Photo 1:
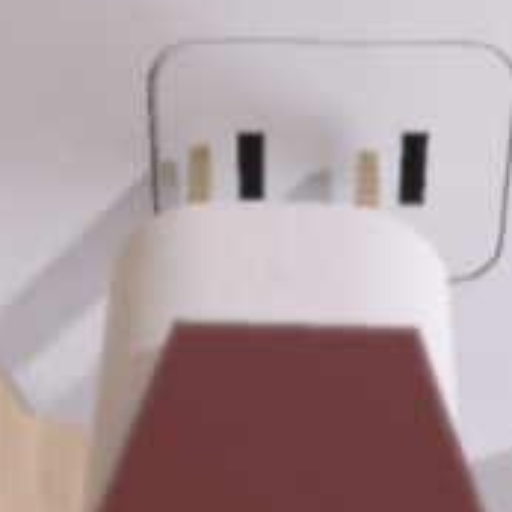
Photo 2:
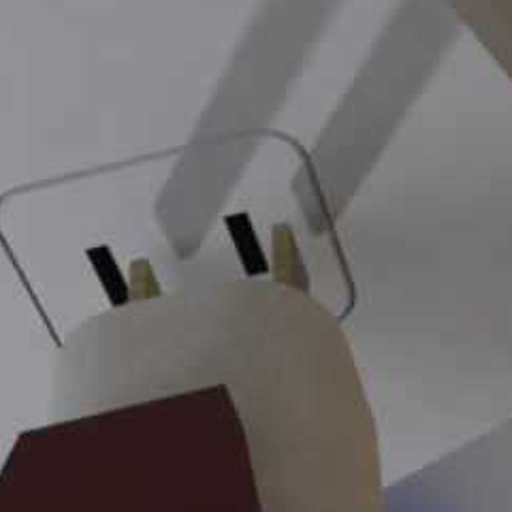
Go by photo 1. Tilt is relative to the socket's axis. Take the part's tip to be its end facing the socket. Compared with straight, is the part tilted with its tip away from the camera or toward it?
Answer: It's tilted with its tip toward the camera.

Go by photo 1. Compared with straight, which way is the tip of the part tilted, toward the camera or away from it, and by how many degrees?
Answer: Toward the camera, 2.5°

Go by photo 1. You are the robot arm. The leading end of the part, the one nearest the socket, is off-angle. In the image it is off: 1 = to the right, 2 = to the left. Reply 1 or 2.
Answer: 1

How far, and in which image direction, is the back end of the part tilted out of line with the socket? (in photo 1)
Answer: 2.4° to the left

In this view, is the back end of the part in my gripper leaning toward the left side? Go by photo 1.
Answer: Yes

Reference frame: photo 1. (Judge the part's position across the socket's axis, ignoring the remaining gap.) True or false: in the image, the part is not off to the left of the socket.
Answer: False

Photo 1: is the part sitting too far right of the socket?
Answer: no
